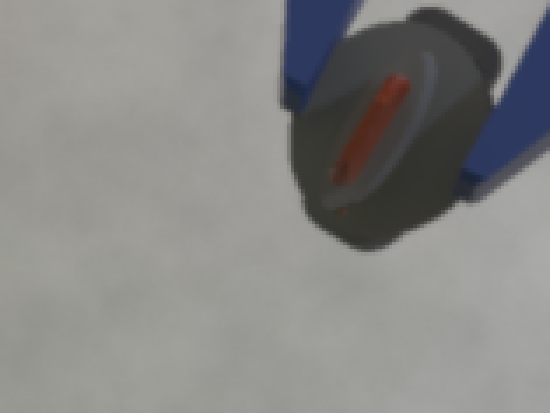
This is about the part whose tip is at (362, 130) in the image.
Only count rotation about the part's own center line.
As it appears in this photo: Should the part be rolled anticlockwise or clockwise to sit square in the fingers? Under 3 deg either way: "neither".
anticlockwise

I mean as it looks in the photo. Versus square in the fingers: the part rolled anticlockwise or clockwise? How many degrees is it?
clockwise, 4 deg

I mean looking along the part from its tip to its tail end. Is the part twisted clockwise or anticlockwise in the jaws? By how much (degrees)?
clockwise, 4 deg

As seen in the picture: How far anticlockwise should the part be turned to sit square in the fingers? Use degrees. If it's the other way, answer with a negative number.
4
